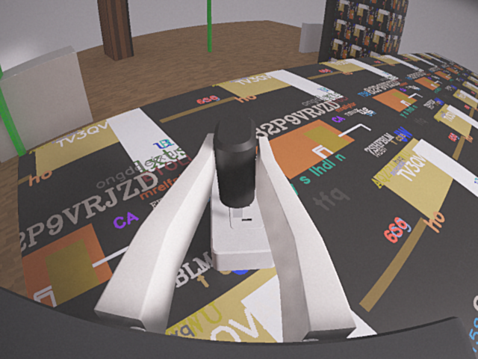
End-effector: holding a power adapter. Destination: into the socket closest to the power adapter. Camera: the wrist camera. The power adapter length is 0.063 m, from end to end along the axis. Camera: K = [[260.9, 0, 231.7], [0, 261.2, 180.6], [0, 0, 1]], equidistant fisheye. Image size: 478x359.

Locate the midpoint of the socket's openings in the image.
(245, 212)
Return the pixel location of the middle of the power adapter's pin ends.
(238, 209)
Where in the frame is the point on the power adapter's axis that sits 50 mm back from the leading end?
(235, 149)
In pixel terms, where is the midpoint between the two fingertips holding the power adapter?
(236, 153)
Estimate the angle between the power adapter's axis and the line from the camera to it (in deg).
39°
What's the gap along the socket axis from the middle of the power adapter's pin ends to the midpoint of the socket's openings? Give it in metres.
0.0044 m
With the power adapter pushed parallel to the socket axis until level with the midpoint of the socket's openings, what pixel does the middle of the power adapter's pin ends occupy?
(238, 213)
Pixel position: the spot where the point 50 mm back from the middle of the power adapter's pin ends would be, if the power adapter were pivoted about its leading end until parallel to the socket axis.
(241, 146)
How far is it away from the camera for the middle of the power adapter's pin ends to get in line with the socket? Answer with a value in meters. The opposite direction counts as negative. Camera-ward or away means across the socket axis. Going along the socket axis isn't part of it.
0.0016
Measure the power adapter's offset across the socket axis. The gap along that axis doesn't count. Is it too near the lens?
Yes
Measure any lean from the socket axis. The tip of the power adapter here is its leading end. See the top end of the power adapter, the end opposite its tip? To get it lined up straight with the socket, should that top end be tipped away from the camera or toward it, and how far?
Away from the camera, 3 degrees.
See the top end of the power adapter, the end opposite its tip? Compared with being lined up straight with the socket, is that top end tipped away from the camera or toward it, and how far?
Toward the camera, 3 degrees.
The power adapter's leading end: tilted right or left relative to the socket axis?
right
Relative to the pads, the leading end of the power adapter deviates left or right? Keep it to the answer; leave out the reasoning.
right
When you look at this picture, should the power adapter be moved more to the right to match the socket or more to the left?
right
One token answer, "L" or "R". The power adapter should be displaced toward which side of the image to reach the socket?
R
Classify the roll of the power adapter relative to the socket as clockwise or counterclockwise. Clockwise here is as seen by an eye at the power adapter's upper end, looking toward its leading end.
clockwise
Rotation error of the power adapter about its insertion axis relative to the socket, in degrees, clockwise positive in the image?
+7
